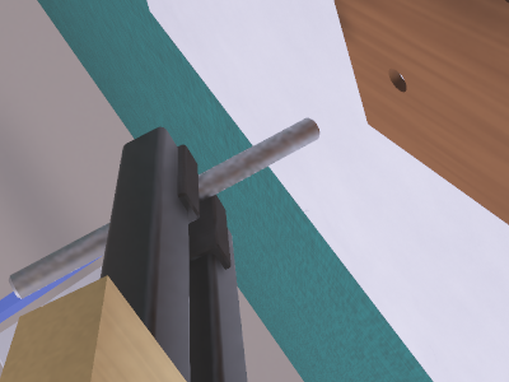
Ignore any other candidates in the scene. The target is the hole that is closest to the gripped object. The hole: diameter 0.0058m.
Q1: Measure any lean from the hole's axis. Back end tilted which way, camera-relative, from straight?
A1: Toward the camera.
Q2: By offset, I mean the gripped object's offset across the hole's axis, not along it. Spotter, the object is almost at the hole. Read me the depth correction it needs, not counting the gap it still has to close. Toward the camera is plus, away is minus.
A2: +4.9 mm
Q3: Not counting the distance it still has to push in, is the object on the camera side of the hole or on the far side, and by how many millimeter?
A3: On the far side, 4.9 mm.
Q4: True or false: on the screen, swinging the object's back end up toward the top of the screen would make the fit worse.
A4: True
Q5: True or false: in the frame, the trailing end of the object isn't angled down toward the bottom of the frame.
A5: True
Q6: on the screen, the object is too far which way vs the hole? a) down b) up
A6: b
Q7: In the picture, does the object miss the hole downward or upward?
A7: It misses upward in the picture.
